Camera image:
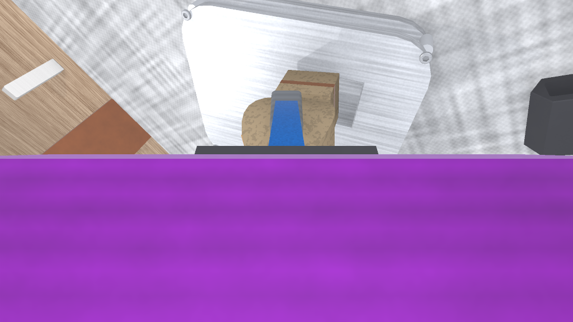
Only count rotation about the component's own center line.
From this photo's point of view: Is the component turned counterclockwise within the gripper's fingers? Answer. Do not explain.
yes
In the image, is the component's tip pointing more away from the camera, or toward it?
away
